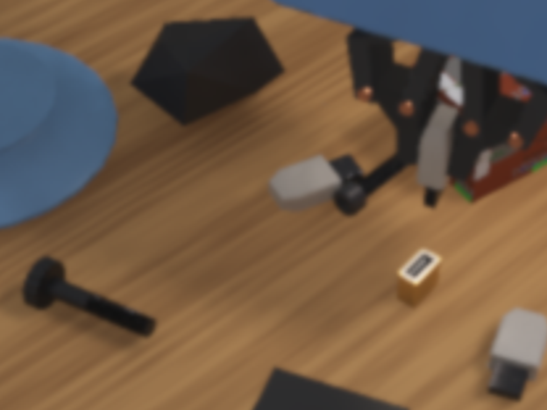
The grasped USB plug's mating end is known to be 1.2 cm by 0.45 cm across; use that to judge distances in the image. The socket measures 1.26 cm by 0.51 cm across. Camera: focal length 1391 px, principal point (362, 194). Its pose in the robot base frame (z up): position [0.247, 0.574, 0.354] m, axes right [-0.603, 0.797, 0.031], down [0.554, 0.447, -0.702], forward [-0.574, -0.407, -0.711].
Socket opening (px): (419, 266)
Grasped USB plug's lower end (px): (434, 197)
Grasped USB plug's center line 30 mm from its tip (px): (441, 132)
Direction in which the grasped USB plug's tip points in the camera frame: [-0.05, 0.72, 0.69]
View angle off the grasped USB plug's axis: 47°
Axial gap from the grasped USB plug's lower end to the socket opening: 35.8 mm
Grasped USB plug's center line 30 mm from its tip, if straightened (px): (440, 134)
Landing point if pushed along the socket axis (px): (427, 265)
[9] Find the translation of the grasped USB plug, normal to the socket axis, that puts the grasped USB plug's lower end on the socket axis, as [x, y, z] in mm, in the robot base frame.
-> [2.1, -2.1, 0.0]
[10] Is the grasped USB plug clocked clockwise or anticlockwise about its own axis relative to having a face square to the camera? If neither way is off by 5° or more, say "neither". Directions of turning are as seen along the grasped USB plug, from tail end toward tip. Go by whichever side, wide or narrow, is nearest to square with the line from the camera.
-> Clockwise
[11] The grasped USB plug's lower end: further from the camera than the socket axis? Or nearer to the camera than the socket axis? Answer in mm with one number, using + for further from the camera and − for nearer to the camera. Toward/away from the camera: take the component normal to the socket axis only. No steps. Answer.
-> 0.7
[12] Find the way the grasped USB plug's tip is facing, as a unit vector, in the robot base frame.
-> [0.03, 0.01, -1.00]
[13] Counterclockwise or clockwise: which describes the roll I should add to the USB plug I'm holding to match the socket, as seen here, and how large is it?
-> Clockwise, 16°.
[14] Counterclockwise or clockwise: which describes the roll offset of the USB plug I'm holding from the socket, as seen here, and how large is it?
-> Counterclockwise, 16°.
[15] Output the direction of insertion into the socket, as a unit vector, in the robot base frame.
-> [0.00, 0.00, -1.00]
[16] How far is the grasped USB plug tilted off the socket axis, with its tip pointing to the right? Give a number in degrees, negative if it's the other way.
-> -1
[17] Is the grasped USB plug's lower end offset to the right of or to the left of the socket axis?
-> Right
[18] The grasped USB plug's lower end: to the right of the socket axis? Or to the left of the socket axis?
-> Right
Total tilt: 2°
